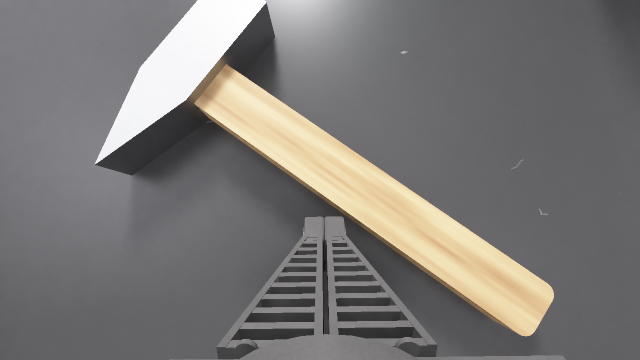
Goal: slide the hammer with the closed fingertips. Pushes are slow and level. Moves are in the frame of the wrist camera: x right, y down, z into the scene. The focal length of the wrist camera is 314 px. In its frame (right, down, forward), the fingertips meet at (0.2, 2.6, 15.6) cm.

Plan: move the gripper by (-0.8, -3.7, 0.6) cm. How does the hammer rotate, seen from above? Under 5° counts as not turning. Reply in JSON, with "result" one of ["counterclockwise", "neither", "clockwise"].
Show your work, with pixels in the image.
The push goes from (324, 231) to (309, 157).
In the image, it goes mostly up.
The center of mass is at (214, 81).
The push's line passes right of the center of mass.
Pushing up, right of the center of mass, turns it counterclockwise.
Answer: {"result": "counterclockwise"}

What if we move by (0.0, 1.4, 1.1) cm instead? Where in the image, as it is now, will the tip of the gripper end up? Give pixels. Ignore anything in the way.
(324, 255)

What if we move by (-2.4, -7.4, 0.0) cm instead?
(276, 83)
